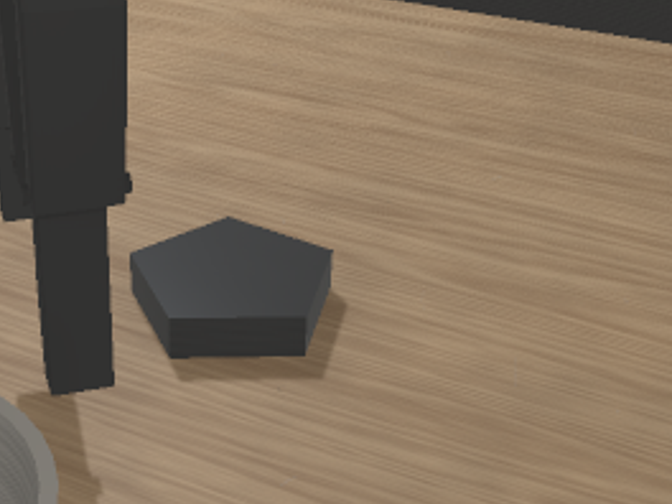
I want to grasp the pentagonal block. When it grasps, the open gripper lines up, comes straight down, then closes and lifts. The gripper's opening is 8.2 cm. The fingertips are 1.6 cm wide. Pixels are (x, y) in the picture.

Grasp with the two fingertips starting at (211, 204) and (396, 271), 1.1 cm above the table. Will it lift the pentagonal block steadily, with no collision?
No.
